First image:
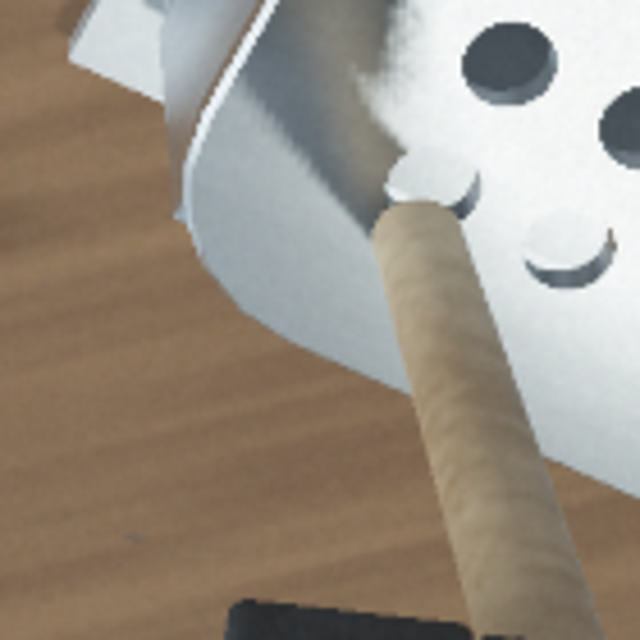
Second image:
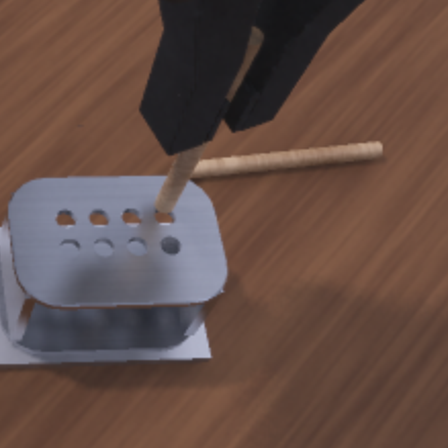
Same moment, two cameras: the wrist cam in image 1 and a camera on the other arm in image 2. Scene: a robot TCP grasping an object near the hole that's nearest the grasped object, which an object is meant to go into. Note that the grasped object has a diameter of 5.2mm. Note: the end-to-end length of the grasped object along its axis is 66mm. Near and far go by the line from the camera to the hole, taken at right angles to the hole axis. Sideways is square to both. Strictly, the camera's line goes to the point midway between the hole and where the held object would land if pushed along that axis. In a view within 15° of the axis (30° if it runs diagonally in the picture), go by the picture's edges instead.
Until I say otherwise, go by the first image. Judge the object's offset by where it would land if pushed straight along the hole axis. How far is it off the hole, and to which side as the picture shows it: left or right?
2 mm to the left
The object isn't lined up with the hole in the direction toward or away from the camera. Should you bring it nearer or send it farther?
Nearer
